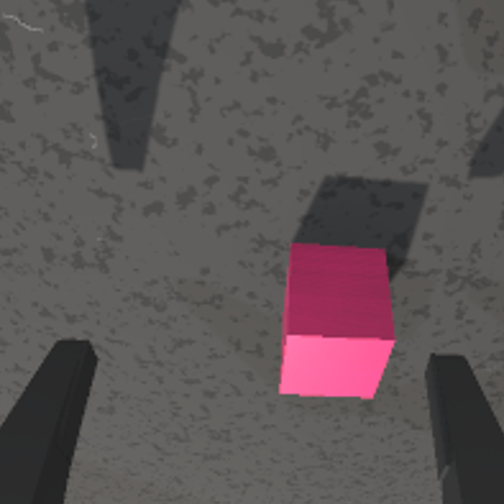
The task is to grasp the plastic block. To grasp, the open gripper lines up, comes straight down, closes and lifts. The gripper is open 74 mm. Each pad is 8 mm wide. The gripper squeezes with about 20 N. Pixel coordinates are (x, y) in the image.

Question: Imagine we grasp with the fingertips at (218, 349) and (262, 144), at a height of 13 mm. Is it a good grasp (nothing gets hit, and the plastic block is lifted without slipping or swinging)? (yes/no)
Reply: no
